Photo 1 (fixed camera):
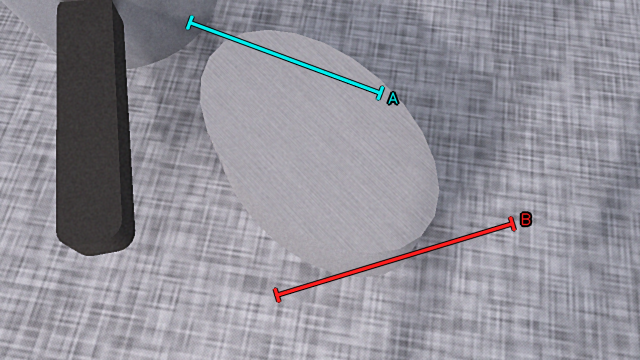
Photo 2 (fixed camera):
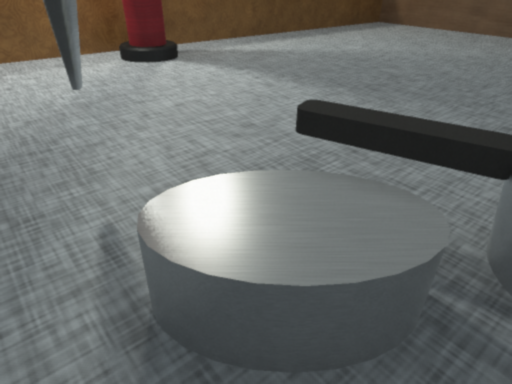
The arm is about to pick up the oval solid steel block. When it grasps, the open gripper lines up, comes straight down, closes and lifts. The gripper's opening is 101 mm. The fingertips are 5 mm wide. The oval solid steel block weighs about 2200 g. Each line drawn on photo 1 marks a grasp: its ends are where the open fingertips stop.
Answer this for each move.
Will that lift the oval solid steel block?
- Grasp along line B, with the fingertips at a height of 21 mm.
No
